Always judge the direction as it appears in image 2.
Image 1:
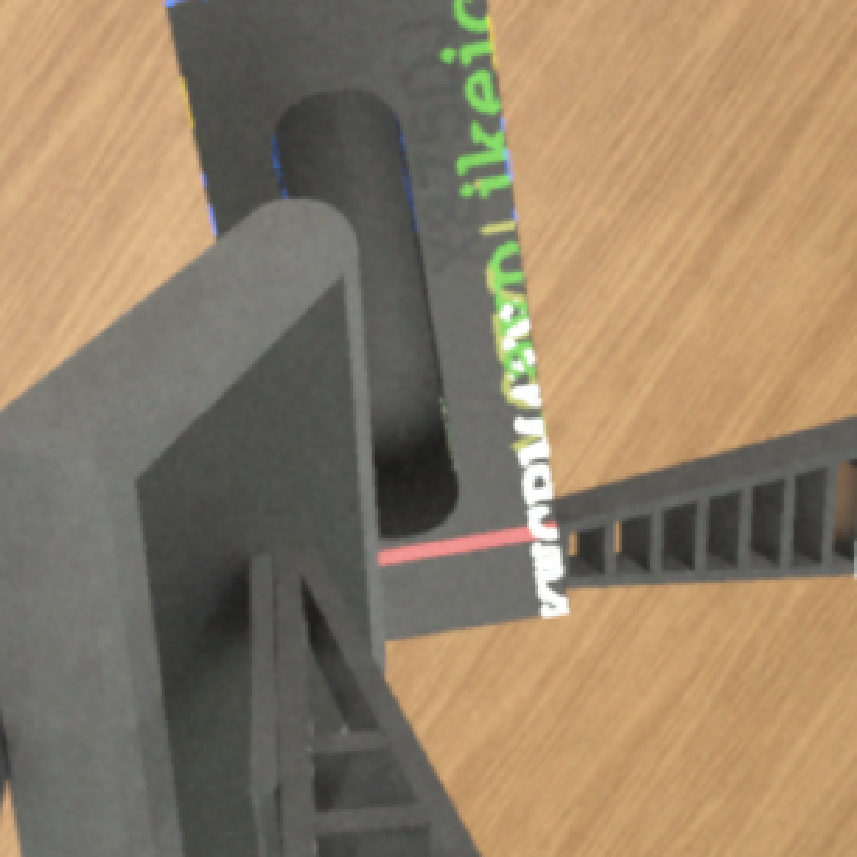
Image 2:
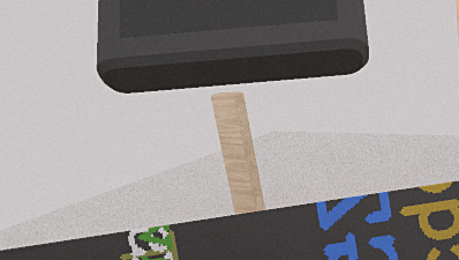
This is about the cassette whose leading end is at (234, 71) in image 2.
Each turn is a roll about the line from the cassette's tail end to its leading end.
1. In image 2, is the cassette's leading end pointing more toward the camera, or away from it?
toward
